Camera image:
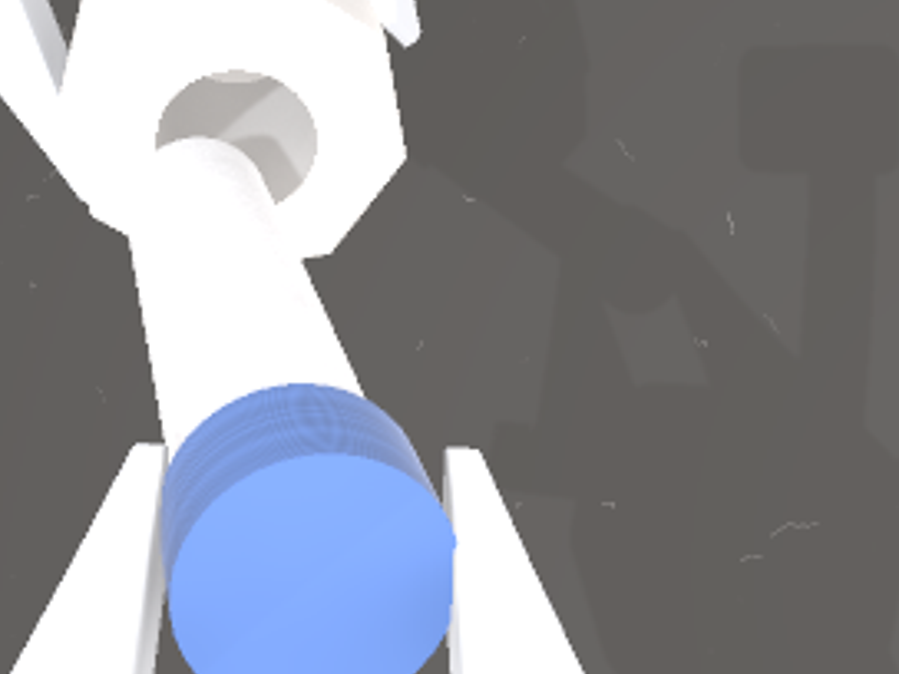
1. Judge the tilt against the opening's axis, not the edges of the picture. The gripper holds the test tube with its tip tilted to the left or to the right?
The tip is tilted to the left.
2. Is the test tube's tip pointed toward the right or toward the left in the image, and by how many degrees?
Toward the left, 7°
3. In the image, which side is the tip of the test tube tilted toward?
Left
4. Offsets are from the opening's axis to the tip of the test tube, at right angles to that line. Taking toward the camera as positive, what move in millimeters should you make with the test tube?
8.4 mm
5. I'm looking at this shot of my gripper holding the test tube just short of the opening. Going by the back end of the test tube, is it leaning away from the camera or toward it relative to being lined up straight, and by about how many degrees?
Toward the camera, 11°
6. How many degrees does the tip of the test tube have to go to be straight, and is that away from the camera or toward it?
11°, toward the camera
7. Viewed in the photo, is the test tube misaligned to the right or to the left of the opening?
Left
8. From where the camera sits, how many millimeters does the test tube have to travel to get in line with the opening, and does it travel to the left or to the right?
5.6 mm, to the right
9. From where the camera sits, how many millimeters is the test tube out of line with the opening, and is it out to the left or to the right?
5.6 mm, to the left
